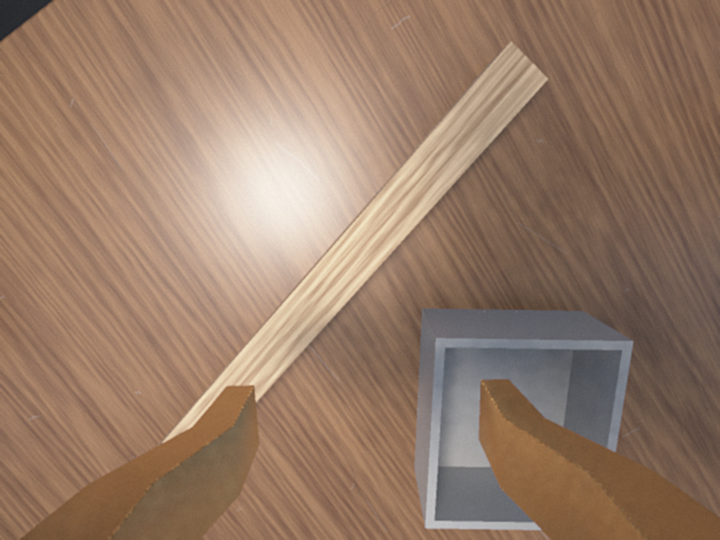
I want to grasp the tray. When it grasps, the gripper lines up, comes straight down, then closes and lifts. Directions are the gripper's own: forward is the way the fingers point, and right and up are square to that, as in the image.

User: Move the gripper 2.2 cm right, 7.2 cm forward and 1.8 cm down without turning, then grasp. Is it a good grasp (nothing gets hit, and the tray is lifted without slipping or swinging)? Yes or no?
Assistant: Yes

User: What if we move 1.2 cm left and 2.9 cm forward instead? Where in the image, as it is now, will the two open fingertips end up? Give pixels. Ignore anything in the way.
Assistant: (242, 374) and (425, 370)

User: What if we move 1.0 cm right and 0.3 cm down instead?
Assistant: (288, 422) and (509, 416)

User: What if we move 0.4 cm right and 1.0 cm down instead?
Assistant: (271, 444) and (490, 439)

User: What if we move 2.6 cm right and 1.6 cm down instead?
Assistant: (342, 457) and (560, 452)

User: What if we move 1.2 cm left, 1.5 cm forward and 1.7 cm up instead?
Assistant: (227, 346) and (431, 341)

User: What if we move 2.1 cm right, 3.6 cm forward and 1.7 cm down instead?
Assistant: (334, 404) and (506, 400)
